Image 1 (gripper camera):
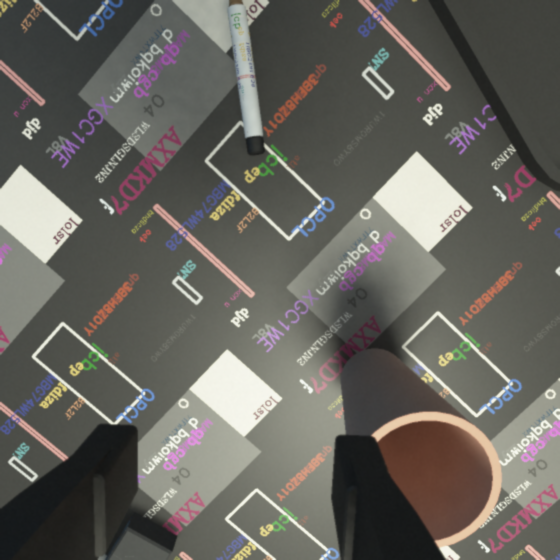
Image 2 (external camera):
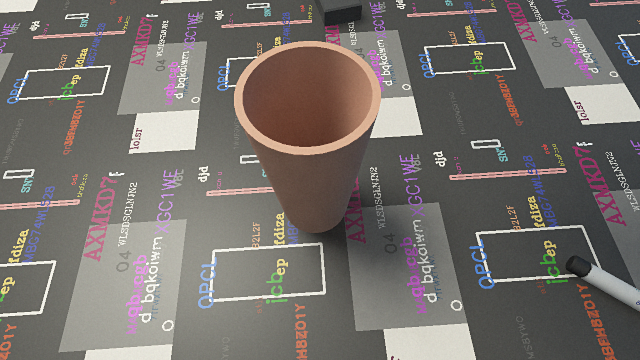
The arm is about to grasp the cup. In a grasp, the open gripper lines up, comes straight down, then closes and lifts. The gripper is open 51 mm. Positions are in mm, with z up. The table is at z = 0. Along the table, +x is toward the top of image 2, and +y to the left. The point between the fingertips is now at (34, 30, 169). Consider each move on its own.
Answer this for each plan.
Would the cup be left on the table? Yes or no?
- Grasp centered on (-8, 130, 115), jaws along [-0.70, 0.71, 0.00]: Yes
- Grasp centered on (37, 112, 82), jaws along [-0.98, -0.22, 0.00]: No
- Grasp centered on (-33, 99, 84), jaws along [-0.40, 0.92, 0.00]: Yes
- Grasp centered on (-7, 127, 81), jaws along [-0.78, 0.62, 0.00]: No
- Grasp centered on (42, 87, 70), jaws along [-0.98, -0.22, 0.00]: Yes
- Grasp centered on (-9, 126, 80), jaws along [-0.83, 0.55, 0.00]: No
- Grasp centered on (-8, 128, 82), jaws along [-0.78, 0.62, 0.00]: No
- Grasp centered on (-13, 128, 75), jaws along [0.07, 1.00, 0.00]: Yes
